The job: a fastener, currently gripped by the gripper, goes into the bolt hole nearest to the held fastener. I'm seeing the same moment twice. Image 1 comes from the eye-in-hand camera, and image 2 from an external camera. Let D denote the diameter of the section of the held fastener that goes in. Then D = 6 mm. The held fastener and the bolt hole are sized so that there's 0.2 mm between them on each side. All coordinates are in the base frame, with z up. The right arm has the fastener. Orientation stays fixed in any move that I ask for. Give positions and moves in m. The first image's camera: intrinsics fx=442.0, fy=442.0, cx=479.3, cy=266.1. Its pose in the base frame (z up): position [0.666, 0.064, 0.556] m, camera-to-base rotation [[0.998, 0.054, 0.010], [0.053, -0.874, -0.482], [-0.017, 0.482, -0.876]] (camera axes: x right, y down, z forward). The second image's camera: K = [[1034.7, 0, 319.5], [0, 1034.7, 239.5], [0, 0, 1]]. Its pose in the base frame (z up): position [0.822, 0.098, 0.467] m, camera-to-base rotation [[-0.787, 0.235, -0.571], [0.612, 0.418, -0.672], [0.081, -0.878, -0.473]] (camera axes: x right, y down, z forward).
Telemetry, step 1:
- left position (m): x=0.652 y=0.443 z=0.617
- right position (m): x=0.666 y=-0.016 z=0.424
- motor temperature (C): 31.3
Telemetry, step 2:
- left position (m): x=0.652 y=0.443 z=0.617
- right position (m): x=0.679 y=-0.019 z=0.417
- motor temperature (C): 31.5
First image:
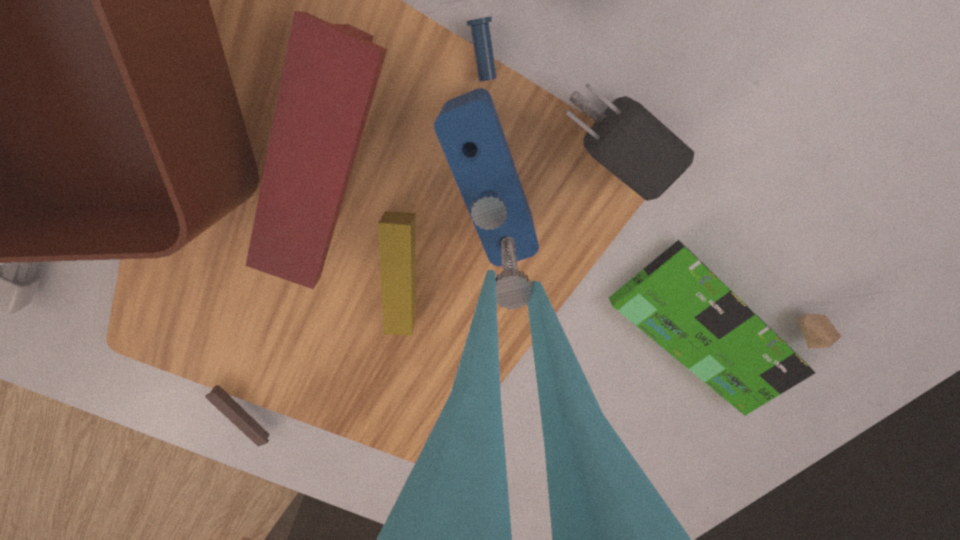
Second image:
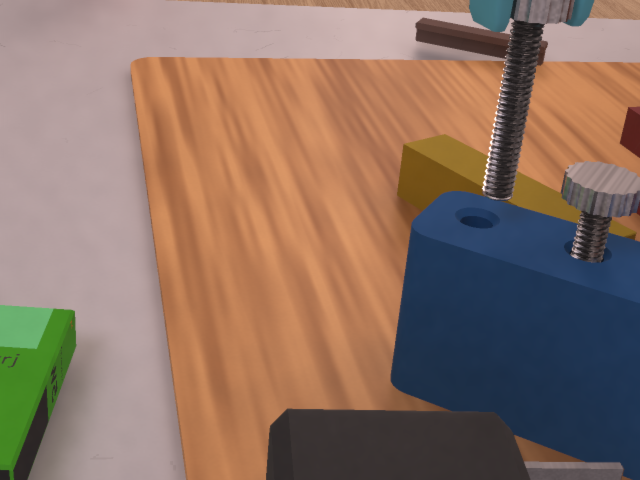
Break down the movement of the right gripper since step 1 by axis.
x=0.013 y=-0.003 z=-0.007

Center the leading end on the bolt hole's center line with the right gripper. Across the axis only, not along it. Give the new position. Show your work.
Now at x=0.679 y=-0.019 z=0.417
Move by x=0.000 y=-0.004 z=0.000
x: 0.679 + 0.000 = 0.679
y: -0.019 - 0.004 = -0.023
z: 0.417 + 0.000 = 0.417
Final answer: x=0.679 y=-0.023 z=0.417
